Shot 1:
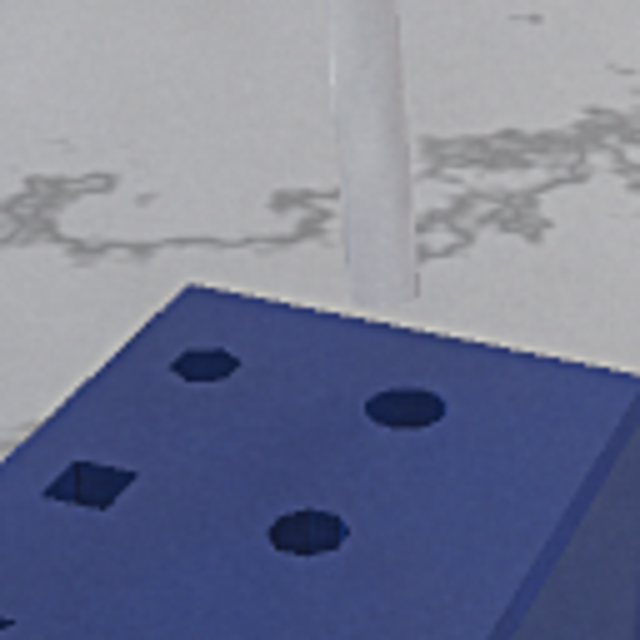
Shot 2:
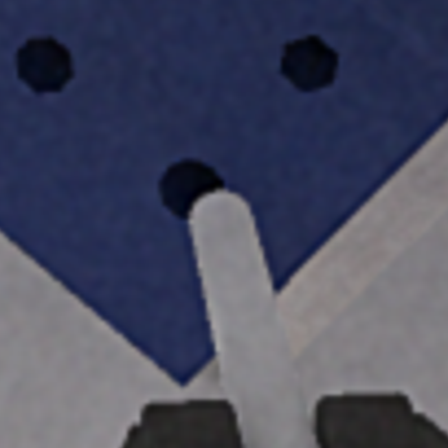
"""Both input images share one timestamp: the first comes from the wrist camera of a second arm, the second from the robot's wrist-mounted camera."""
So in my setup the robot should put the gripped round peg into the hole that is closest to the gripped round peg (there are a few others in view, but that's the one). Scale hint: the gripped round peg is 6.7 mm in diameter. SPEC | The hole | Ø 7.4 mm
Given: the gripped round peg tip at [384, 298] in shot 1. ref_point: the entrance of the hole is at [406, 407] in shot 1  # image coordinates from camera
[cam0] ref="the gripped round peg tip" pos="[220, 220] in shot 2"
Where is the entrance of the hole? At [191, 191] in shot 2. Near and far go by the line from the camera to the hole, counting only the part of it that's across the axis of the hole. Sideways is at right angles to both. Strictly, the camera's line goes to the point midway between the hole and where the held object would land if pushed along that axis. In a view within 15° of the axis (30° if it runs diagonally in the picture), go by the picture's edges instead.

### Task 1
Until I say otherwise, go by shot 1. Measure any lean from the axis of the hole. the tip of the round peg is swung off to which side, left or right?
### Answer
right
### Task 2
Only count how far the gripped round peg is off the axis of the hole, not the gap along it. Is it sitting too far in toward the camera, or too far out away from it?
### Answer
Too far out away from it
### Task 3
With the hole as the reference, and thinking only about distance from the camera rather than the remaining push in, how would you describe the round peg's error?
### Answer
Further from the camera than the target
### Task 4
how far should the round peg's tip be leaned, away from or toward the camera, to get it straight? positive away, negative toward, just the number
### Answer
+16°
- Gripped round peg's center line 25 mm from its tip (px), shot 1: [364, 39]
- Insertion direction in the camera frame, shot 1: [-0.10, 0.90, 0.42]
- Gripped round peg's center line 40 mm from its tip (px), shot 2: [263, 391]
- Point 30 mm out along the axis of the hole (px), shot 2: [125, 301]
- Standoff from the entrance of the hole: 0.92 cm
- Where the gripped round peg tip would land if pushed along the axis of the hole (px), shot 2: [237, 189]
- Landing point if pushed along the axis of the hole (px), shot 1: [383, 380]
